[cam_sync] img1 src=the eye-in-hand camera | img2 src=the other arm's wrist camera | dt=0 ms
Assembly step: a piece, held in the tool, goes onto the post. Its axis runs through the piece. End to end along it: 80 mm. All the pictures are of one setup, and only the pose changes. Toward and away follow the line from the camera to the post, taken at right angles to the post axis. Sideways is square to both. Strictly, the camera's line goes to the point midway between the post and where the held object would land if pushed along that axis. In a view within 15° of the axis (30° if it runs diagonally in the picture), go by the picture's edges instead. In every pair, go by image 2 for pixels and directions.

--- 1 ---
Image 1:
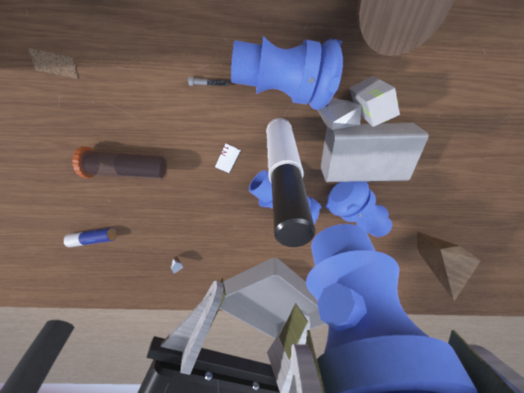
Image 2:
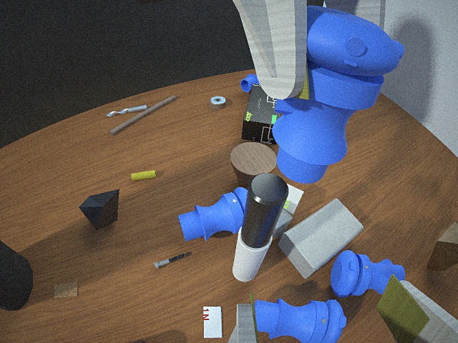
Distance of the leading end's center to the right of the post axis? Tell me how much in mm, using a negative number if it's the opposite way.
13

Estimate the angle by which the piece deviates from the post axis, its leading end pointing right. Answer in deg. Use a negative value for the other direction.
0

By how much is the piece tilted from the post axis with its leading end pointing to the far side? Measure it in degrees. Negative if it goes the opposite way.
0

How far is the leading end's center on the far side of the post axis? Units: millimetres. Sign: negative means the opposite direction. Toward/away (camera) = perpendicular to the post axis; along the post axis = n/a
18

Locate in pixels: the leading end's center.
(301, 164)

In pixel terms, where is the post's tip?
(269, 186)

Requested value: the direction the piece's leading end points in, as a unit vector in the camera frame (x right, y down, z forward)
[-0.03, 0.66, 0.75]

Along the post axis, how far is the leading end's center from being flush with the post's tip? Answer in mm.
6 mm

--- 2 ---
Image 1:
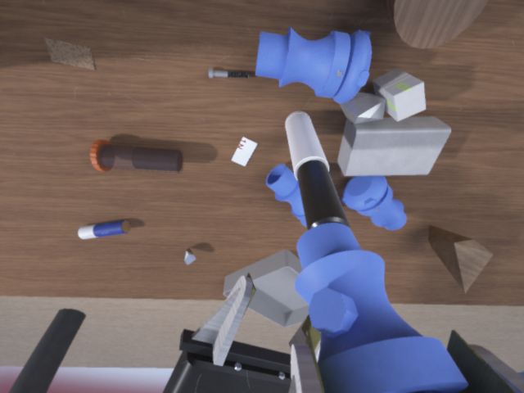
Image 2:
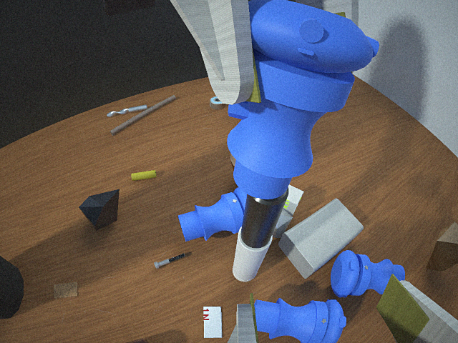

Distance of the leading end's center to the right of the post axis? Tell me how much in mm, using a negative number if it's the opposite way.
-5

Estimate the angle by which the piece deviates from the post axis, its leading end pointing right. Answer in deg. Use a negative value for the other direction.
-4

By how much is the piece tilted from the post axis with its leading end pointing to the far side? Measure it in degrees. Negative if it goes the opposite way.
-5

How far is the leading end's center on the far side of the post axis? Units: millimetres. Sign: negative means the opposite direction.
-2

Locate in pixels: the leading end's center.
(261, 177)

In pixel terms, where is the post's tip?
(269, 186)

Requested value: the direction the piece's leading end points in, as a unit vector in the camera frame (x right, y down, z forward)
[-0.13, 0.71, 0.69]

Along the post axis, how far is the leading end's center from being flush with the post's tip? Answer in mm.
8 mm

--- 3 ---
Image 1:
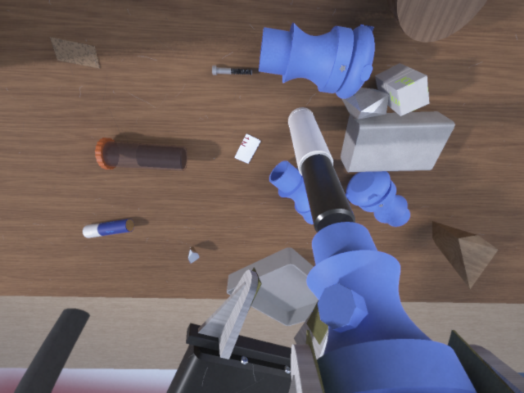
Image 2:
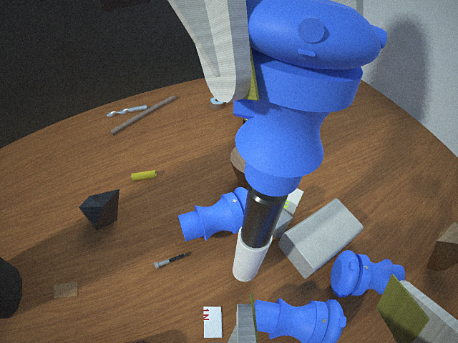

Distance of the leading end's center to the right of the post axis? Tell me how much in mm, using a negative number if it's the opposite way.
0

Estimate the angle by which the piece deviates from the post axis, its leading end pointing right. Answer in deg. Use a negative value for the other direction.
0

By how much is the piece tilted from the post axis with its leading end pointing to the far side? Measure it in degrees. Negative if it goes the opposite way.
0

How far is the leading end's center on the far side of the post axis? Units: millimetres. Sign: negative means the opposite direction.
0

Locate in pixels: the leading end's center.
(272, 173)

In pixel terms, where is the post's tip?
(269, 186)

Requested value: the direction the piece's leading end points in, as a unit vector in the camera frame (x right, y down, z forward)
[-0.03, 0.66, 0.75]

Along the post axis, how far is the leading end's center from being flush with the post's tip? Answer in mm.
10 mm

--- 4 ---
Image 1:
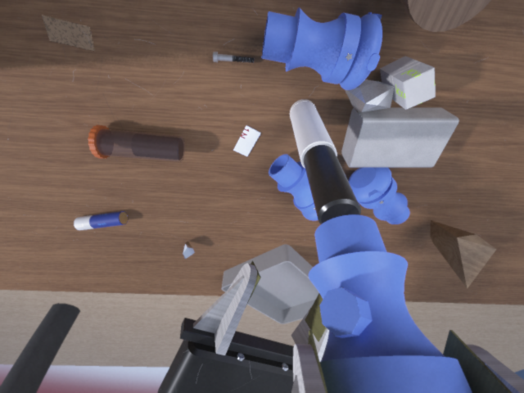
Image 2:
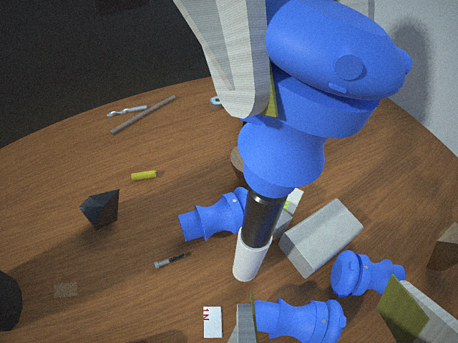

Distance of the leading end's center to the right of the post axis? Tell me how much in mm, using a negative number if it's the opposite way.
-1

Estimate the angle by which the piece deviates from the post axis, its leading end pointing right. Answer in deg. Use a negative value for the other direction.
-7

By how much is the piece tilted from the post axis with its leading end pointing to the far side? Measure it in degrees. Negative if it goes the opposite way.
6

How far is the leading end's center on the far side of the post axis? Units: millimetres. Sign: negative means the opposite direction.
0

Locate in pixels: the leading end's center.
(271, 173)

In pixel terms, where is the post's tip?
(269, 186)

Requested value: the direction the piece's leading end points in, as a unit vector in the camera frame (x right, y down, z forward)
[-0.11, 0.55, 0.83]

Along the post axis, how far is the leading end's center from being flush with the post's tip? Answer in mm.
10 mm

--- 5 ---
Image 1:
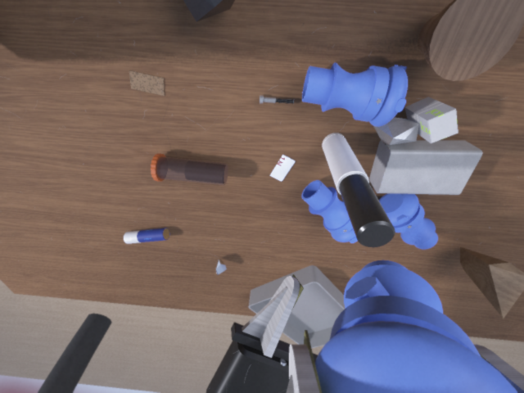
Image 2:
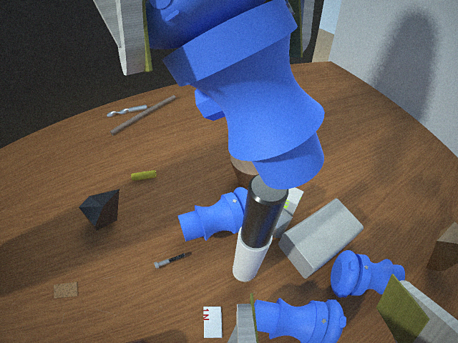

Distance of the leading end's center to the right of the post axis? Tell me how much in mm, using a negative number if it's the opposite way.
7

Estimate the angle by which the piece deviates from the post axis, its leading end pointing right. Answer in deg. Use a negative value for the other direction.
33

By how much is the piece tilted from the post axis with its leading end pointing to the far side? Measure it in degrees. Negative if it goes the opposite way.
0

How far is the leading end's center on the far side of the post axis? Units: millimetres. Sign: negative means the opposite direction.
-7

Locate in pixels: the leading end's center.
(292, 164)

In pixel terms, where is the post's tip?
(269, 186)

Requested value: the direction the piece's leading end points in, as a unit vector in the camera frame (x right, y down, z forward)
[0.48, 0.71, 0.51]

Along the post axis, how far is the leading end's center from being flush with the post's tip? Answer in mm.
26 mm

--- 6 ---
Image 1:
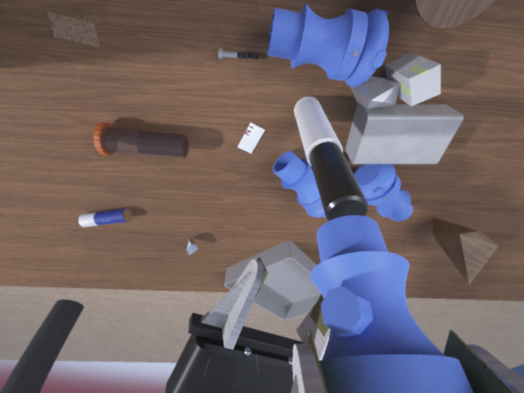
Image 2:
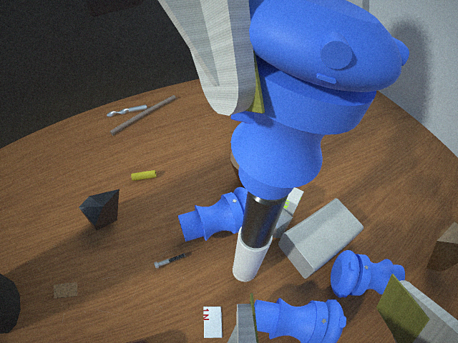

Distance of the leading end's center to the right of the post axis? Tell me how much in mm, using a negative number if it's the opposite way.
-2

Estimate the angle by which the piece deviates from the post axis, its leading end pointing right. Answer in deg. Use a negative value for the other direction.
-5

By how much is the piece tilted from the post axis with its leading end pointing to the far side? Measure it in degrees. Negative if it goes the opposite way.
6

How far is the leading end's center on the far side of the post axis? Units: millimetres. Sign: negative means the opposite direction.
-3

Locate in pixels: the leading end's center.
(267, 174)

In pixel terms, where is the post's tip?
(269, 186)

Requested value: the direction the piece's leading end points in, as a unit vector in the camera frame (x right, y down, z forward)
[-0.09, 0.56, 0.82]

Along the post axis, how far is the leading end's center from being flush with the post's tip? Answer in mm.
12 mm
